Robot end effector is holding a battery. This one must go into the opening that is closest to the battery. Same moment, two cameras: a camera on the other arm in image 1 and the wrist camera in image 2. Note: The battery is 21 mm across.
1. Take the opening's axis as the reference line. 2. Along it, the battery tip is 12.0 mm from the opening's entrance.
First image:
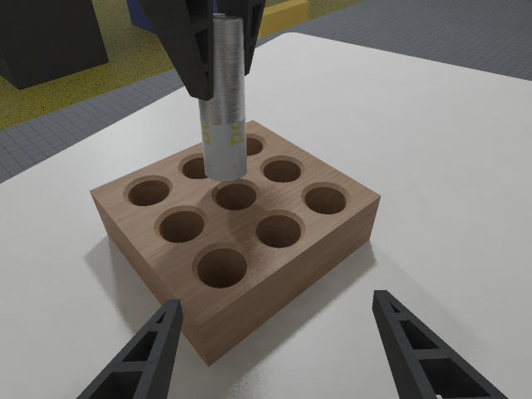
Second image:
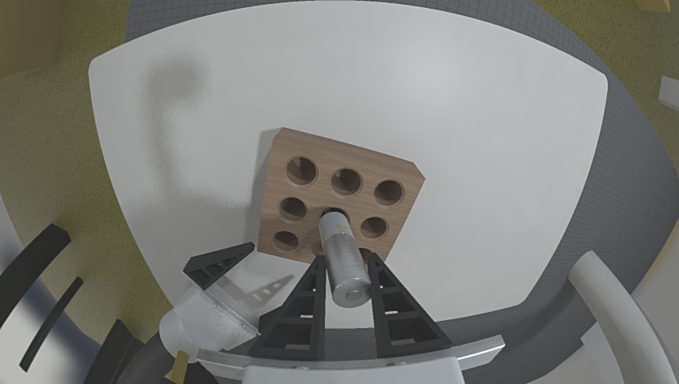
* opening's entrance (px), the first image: (235, 193)
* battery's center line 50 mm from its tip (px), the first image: (220, 68)
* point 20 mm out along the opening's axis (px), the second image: (333, 236)

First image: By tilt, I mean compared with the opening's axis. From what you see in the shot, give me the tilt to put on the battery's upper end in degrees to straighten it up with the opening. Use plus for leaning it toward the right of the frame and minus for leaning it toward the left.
-2°

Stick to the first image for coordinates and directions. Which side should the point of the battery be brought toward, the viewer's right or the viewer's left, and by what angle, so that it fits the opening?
The viewer's right, 2°
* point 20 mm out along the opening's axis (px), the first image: (233, 162)

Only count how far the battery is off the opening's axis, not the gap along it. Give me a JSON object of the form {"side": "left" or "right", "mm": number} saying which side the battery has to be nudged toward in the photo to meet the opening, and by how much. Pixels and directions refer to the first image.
{"side": "right", "mm": 4.0}

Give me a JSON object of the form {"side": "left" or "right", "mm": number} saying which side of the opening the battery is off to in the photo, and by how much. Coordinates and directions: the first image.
{"side": "left", "mm": 4.0}
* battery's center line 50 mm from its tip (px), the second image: (346, 269)
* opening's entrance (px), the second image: (333, 220)

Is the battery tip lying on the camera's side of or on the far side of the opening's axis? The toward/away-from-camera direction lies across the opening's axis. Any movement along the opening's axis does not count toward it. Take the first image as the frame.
far side

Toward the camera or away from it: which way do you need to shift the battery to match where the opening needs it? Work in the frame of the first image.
Toward
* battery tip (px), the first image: (226, 172)

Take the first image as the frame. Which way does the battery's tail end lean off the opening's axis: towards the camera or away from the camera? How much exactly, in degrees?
away, 10°
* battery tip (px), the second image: (333, 224)
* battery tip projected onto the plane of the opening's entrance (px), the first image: (227, 190)
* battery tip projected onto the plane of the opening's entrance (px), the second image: (333, 215)

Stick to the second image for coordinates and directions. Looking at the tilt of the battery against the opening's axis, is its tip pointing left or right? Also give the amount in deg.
left, 9°

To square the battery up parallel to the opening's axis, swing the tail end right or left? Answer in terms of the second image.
left
